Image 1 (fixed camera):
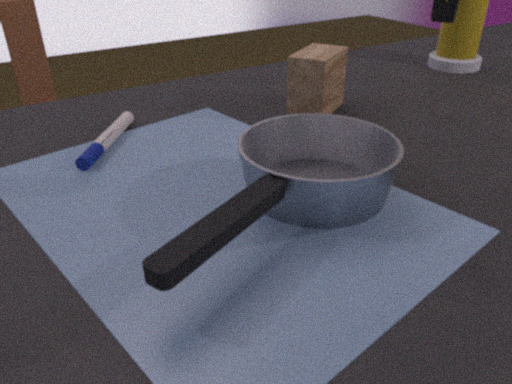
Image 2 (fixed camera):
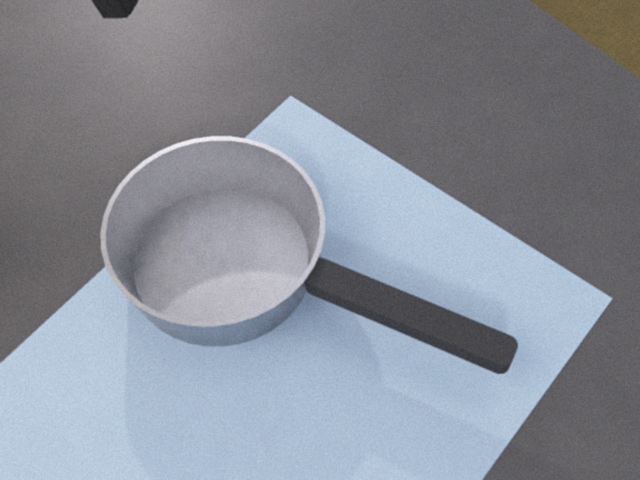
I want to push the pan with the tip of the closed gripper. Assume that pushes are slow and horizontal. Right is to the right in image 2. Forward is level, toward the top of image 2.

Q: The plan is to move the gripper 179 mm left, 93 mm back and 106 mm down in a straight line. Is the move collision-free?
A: No.
